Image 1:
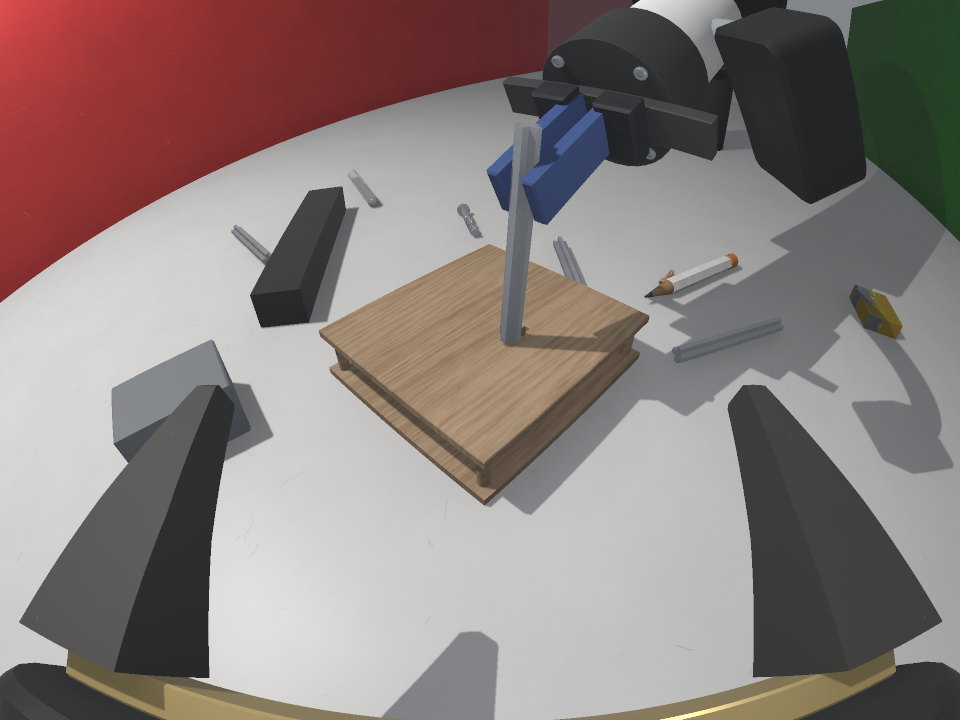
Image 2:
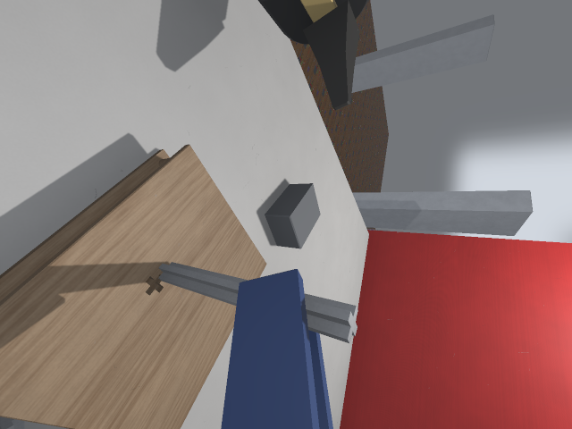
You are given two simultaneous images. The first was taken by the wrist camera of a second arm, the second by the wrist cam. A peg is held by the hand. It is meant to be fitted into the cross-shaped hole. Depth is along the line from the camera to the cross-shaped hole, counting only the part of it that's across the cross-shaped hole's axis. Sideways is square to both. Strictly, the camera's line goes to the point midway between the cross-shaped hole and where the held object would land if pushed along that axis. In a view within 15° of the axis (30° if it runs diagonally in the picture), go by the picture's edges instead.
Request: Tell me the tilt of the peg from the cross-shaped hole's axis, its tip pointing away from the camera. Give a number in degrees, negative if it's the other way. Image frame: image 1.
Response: 0
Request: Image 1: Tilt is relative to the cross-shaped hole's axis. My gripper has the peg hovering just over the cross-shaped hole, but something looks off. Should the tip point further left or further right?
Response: Further right.
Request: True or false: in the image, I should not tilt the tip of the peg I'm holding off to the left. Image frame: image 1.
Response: True
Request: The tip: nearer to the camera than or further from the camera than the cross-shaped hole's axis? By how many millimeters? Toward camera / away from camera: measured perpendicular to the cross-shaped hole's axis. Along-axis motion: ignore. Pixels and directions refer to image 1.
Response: 5.5 mm nearer
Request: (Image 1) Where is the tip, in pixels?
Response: [509, 337]
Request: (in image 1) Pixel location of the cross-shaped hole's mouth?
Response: [520, 332]
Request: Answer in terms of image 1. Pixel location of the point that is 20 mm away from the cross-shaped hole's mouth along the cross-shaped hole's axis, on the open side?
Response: [522, 289]
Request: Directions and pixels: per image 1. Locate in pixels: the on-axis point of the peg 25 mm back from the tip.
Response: [514, 282]
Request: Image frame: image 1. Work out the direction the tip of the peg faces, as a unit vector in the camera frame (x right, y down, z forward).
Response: [-0.03, 0.75, 0.66]
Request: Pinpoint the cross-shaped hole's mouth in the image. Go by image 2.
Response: [154, 284]
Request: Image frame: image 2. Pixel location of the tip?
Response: [167, 271]
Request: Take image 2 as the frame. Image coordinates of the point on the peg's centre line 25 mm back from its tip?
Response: [203, 281]
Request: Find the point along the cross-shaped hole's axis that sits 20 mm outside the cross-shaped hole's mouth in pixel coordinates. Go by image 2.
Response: [184, 294]
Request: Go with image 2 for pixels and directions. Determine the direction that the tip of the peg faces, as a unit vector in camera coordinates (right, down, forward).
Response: [-0.82, -0.04, 0.57]
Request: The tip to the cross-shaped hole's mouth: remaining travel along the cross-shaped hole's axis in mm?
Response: 1.4 mm
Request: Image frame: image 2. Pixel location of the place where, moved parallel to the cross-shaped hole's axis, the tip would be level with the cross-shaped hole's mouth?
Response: [165, 270]
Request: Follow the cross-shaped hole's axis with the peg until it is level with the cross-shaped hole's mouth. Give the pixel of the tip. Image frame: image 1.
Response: [509, 340]
